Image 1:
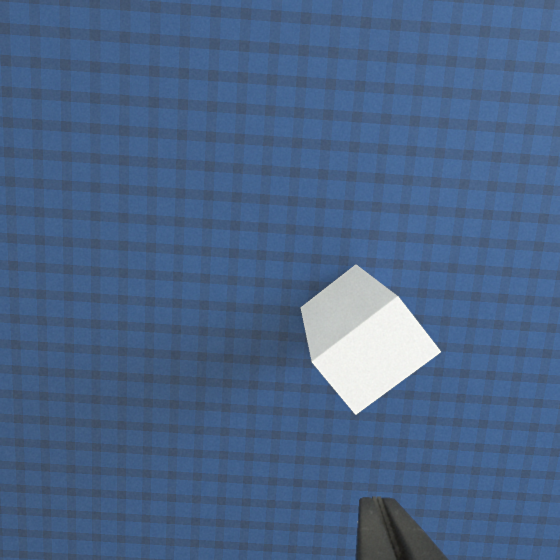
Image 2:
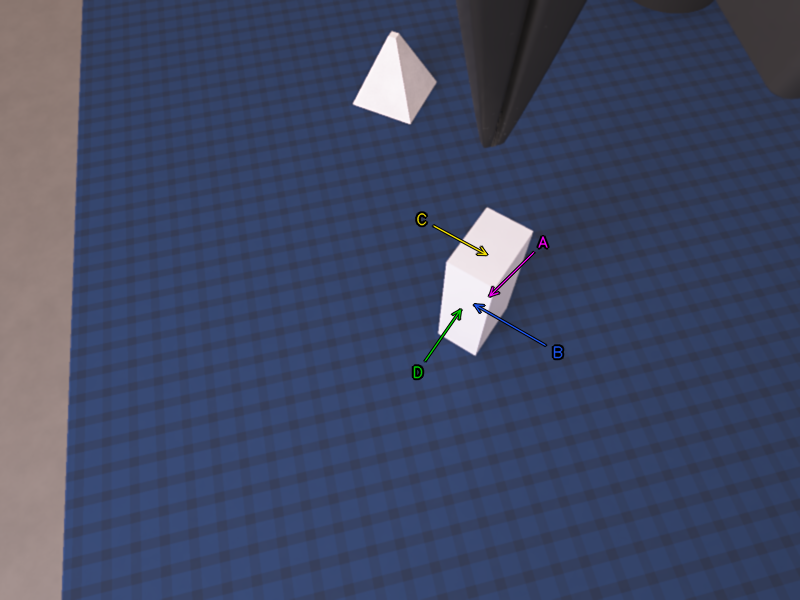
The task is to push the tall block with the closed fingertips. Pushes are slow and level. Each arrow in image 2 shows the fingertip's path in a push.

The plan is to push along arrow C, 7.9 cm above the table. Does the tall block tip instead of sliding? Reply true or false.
true
